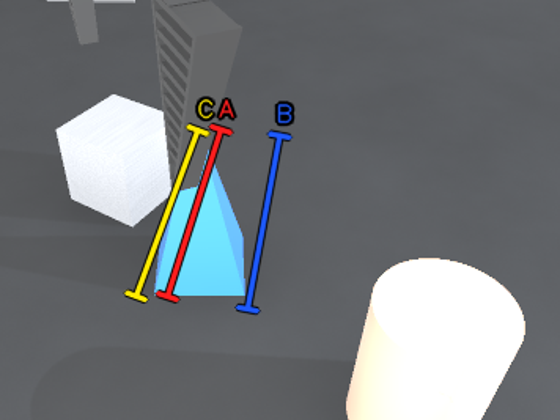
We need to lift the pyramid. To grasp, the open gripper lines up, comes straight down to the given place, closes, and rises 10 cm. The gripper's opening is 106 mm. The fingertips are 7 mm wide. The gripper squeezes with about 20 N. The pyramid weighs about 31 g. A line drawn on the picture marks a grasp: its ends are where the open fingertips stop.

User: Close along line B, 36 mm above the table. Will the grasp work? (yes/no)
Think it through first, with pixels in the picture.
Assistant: Open fingertips: [247, 309] and [279, 135]
Way in: clear.
Between the pads: nothing. They close 13 mm to the side of it.
Answer: no
